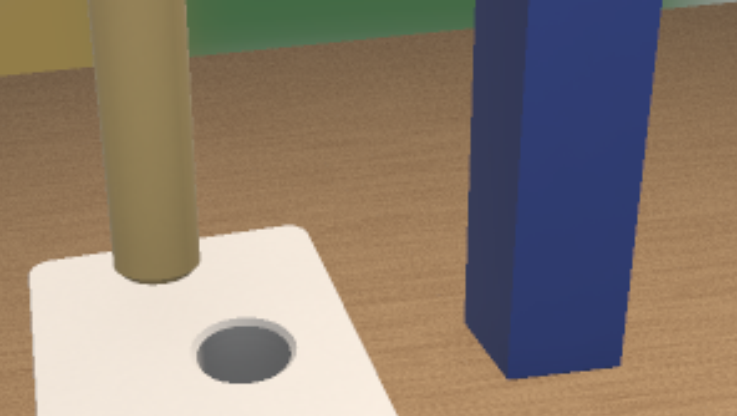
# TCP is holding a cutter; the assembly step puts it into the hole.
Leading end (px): (157, 270)
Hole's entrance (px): (243, 349)
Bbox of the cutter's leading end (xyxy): [123, 257, 192, 284]
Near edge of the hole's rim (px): (247, 379)
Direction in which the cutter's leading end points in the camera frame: [0.04, 0.88, 0.46]
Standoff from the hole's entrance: 6 mm
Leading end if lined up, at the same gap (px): (240, 300)
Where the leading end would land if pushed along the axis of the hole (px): (163, 318)
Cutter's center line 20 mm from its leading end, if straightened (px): (134, 78)
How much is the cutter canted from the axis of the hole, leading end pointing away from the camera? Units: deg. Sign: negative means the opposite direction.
-10.2
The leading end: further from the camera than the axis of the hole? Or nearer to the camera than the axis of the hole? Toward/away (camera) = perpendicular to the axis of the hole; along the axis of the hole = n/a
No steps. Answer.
Further
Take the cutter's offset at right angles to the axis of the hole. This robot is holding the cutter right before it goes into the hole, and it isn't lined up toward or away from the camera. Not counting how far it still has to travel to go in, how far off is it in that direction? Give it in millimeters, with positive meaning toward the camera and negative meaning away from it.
-6 mm
